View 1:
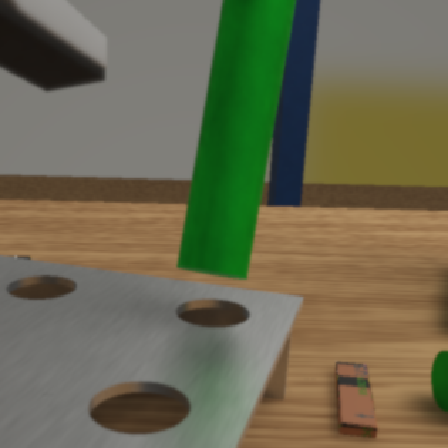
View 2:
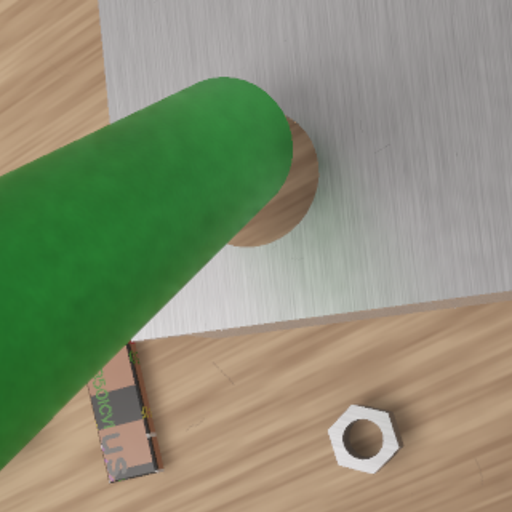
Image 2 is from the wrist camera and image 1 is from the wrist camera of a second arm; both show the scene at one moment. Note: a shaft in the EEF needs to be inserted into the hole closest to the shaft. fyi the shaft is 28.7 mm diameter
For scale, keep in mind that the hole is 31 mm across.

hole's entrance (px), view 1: (212, 312)
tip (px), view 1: (211, 273)
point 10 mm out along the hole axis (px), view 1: (213, 289)
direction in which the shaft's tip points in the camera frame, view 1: [-0.17, 0.98, 0.02]
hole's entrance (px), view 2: (250, 178)
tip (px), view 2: (224, 148)
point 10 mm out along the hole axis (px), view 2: (236, 169)
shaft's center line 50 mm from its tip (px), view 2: (138, 209)
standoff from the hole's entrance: 18.0 mm
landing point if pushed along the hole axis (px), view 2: (250, 165)
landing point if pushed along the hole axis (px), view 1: (210, 314)
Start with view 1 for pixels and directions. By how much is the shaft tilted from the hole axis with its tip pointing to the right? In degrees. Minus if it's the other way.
-7.4
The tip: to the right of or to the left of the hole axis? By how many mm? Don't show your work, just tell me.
left, 1.1 mm
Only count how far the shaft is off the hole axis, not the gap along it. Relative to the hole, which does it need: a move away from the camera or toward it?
away
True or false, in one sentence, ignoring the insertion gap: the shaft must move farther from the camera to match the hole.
True, it must move farther from the camera.
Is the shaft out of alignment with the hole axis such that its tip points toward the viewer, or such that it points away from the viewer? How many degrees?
toward, 22.1°
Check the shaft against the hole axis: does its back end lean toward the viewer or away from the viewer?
away
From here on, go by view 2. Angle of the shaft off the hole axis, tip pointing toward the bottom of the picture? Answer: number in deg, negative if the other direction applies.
-23.2
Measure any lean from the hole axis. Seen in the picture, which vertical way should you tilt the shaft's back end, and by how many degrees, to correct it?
Up, 23.2°
